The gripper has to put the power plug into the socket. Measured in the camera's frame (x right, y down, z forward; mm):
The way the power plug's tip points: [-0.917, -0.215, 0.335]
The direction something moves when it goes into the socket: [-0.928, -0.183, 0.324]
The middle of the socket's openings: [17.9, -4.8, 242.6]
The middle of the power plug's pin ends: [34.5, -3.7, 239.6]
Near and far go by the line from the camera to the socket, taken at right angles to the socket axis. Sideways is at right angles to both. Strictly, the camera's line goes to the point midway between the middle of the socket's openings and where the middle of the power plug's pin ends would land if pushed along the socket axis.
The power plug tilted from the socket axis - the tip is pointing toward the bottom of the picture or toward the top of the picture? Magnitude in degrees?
2 deg up
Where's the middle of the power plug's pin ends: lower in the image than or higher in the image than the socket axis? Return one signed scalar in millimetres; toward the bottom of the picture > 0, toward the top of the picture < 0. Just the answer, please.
-2
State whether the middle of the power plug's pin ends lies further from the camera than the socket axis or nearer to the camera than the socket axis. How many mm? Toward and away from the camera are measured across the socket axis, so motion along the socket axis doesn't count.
3 mm further
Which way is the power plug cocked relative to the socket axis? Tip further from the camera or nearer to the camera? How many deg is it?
1 deg further
